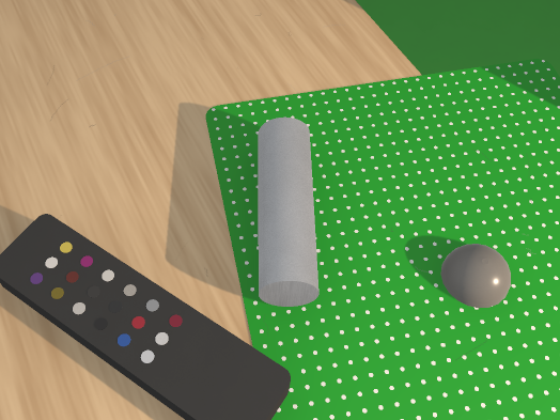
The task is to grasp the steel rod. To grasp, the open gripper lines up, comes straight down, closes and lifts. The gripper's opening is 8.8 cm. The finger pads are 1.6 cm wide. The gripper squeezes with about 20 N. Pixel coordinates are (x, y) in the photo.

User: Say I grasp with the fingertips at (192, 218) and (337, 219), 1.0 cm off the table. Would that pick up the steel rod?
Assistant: Yes.
